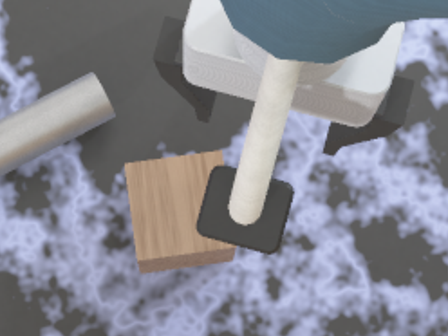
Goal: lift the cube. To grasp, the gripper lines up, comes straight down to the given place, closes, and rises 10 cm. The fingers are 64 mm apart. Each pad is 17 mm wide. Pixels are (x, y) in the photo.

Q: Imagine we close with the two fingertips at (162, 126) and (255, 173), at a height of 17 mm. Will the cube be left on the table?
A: Yes.
